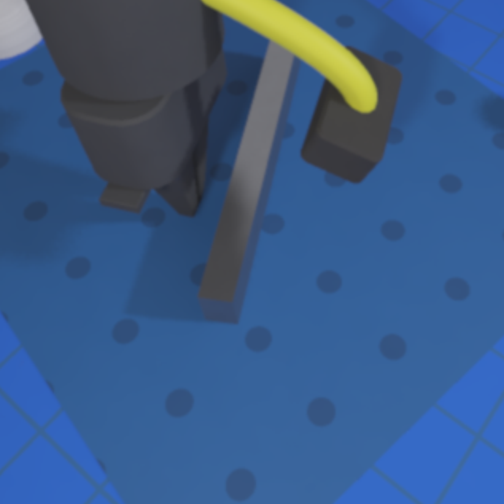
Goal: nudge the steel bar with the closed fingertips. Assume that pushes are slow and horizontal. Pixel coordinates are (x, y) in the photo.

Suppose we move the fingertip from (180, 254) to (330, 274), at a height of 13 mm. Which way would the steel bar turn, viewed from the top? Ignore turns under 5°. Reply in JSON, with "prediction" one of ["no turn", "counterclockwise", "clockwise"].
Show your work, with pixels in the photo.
In the photo, it goes mostly right.
The center of mass is at (257, 161).
The push's line passes below the center of mass.
Pushing right, below the center of mass, turns it counterclockwise.
Answer: {"prediction": "counterclockwise"}
